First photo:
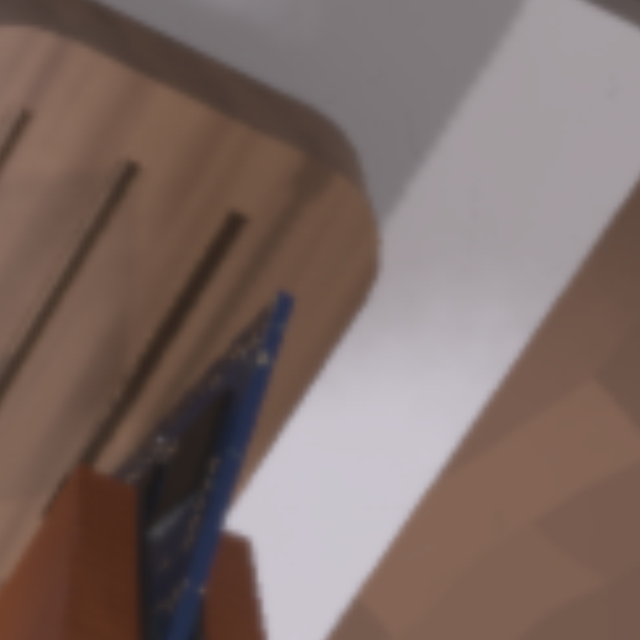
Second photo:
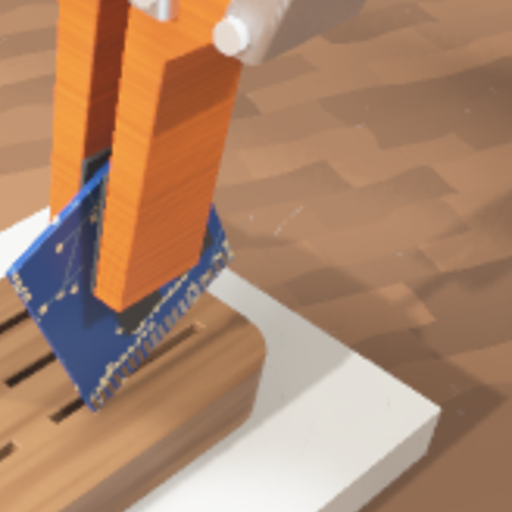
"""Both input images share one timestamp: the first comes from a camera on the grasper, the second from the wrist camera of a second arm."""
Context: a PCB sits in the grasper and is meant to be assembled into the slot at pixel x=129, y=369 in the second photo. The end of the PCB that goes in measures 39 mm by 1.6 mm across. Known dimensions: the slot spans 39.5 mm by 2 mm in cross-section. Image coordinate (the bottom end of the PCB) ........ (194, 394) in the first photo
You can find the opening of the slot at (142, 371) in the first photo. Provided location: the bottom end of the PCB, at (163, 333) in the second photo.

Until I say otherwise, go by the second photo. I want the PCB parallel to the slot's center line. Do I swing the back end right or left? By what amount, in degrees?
20 degrees right

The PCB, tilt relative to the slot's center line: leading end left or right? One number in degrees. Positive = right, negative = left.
+20

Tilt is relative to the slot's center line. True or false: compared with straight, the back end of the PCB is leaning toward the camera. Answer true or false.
true

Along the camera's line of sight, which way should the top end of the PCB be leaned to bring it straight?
Away from the camera

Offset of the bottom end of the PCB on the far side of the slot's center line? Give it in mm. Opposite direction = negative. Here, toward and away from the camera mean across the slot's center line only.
+2

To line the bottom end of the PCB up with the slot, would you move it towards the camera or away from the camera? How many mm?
2 mm towards
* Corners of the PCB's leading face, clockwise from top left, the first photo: (280, 288), (295, 296), (118, 487), (104, 480)
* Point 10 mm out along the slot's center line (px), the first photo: (144, 426)
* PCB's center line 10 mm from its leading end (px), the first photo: (164, 478)
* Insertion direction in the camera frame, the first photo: [-0.02, -0.32, 0.95]
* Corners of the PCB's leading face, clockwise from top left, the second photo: (227, 254), (233, 258), (96, 413), (90, 409)
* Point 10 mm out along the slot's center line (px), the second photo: (135, 329)
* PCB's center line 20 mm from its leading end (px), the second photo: (132, 271)
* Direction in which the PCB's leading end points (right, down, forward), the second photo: [0.32, 0.52, 0.79]
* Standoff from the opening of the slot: 9 mm
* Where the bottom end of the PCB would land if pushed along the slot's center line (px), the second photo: (157, 367)
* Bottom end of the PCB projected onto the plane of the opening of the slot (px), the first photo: (190, 348)

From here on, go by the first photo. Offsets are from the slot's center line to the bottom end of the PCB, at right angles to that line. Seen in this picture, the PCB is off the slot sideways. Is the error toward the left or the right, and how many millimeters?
Toward the right, 5 mm

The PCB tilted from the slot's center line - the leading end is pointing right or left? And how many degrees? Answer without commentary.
18 degrees right

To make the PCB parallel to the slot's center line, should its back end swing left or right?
Right
